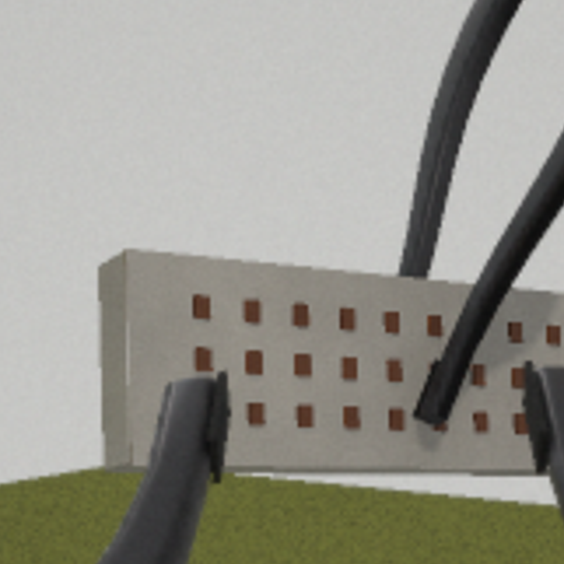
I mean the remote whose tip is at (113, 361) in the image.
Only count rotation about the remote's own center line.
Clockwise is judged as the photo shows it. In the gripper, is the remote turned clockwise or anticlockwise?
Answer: Anticlockwise
